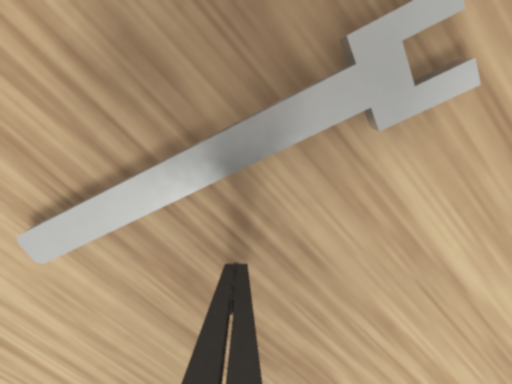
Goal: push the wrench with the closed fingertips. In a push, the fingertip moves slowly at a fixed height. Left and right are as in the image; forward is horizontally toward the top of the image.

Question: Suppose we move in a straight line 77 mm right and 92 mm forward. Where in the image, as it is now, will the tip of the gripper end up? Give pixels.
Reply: [455, 43]

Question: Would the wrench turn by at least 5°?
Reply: Yes.

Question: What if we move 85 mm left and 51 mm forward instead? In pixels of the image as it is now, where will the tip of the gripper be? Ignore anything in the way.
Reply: [18, 158]
